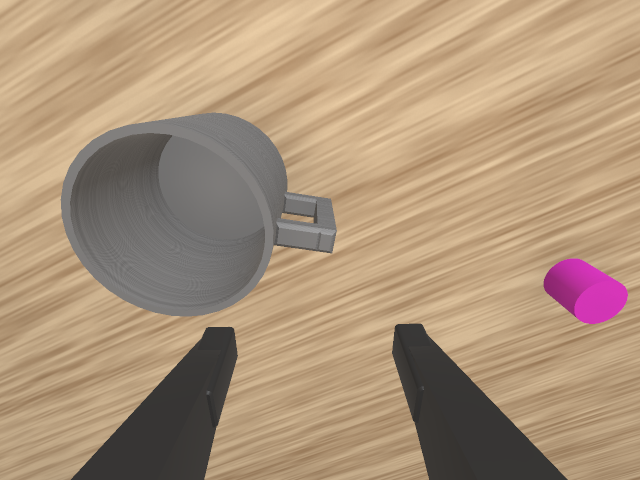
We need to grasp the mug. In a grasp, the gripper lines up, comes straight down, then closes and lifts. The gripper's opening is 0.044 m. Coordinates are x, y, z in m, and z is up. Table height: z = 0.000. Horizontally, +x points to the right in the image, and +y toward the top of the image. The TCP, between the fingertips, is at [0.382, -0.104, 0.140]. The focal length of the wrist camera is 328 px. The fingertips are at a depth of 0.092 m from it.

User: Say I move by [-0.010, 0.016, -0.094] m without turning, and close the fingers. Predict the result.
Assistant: It's held firmly, and lifts cleanly.

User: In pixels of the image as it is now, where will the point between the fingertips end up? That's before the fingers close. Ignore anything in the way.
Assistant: [295, 193]

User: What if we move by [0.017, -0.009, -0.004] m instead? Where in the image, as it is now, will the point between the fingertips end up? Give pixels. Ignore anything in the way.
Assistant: [372, 355]

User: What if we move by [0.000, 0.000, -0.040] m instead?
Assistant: [314, 271]

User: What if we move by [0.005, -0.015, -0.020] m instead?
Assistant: [328, 335]

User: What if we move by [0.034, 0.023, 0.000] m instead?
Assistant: [447, 266]

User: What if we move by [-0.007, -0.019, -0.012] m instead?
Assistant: [294, 361]

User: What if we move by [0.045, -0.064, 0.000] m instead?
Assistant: [441, 479]

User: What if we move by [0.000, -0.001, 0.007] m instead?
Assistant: [315, 362]

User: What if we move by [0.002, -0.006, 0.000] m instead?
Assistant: [322, 355]
